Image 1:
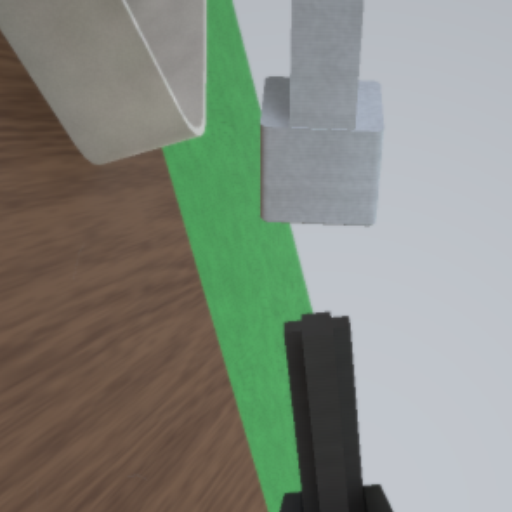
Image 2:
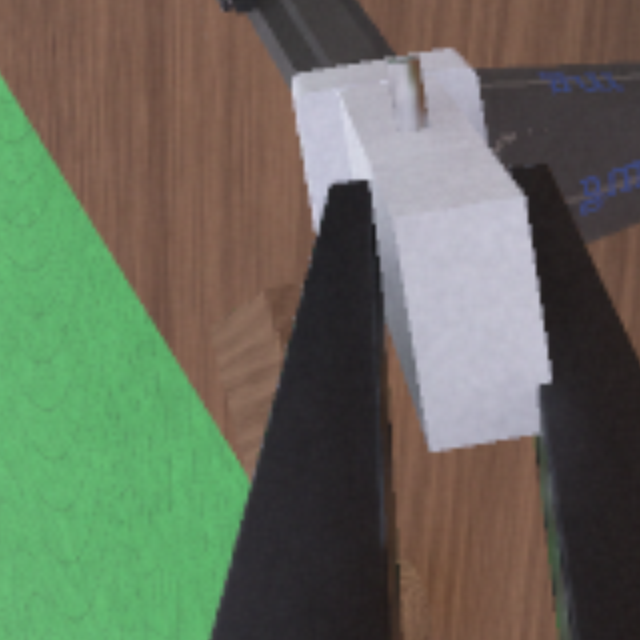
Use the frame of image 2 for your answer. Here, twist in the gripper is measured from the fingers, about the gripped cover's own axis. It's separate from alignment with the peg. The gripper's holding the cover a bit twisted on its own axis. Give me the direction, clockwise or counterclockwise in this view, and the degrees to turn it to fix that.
Clockwise, 4°
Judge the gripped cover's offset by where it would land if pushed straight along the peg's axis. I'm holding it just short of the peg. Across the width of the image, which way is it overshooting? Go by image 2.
To the left.
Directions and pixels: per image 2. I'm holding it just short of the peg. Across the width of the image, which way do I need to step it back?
To the right.
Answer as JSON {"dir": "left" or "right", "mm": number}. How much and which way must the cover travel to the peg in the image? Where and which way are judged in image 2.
{"dir": "right", "mm": 2.5}
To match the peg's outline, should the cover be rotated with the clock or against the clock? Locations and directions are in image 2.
against
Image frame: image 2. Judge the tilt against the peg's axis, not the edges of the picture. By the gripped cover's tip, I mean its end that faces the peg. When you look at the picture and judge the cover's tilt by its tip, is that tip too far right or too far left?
The tip is too far right.
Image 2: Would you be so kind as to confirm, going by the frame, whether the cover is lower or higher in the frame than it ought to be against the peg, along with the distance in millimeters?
Higher, 4.1 mm
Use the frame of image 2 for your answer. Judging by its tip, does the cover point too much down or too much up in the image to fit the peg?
down
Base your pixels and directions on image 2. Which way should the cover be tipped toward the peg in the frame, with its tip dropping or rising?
rising
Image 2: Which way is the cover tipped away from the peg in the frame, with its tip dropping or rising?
dropping
